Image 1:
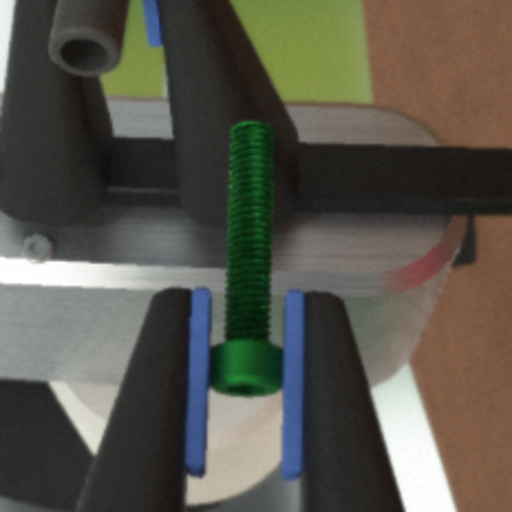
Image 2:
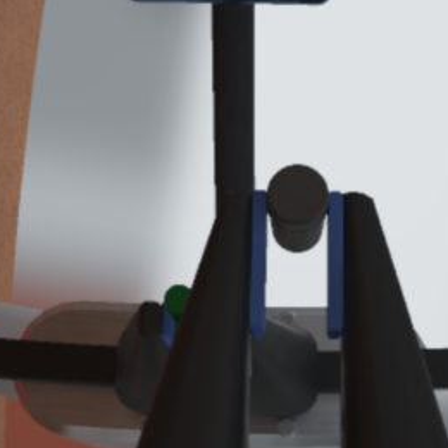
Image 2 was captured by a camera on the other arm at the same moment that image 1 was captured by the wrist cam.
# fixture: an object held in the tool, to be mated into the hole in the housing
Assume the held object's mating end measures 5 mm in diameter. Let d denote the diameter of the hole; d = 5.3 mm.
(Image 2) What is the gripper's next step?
Tilt the object's back end 8.6° up in the image, pivoting on its leading end. Shift the object 18.0 mm right and 11.1 mm up in the image. Then guide it straight in.
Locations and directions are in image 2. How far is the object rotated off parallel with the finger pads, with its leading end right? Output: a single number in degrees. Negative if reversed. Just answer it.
0.0
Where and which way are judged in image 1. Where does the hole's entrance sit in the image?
[84, 55]
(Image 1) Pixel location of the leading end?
[252, 130]
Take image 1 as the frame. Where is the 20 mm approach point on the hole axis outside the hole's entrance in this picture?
[57, 216]
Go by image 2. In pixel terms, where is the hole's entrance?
[297, 228]
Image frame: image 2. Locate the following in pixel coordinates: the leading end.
[178, 298]
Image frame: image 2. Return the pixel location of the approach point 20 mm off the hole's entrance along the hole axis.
[297, 248]
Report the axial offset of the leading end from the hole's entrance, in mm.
0.9
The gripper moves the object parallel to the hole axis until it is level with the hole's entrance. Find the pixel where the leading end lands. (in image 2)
[178, 298]
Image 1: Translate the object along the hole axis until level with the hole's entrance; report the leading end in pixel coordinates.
[252, 124]
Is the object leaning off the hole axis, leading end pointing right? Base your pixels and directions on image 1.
No
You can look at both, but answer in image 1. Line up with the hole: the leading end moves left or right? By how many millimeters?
19.1 mm left
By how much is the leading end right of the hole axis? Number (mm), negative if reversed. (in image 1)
19.1
